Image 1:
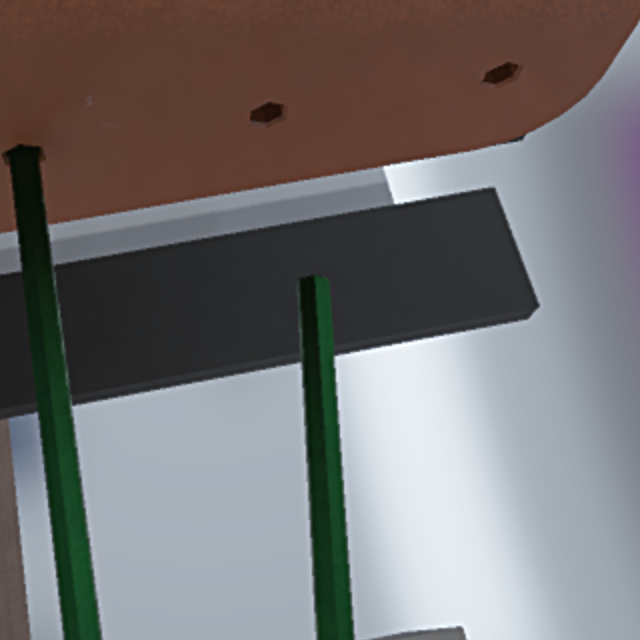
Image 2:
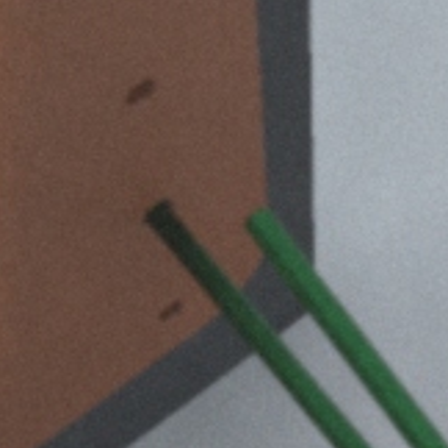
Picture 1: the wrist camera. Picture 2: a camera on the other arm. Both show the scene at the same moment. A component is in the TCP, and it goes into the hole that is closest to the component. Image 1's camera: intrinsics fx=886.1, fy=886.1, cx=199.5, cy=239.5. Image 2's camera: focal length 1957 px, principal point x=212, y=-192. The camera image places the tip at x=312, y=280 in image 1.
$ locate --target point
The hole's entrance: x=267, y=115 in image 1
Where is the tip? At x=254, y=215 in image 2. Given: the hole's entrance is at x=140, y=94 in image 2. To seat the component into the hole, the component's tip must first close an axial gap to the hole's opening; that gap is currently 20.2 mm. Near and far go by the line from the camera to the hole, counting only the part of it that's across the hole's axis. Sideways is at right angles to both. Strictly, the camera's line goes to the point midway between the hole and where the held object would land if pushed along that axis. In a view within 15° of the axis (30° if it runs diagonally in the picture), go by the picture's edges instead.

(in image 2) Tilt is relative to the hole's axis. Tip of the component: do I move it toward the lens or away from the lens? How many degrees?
Away from the lens, 10°

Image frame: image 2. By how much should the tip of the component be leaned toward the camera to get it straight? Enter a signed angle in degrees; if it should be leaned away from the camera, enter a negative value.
-10°
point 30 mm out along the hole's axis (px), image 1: x=336, y=369
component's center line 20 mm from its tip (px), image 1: x=325, y=478
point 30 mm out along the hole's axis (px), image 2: x=306, y=286
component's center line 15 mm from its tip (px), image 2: x=340, y=328
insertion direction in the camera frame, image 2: [-0.60, -0.59, 0.54]
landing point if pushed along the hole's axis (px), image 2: x=145, y=90
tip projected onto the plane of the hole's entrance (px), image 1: x=269, y=118

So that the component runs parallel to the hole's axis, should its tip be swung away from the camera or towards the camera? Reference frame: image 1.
towards

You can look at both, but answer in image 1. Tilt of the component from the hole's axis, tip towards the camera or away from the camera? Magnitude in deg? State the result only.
3° away

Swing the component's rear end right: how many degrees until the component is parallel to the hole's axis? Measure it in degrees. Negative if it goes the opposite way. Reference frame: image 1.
+11

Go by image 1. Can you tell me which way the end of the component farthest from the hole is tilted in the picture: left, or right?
Left
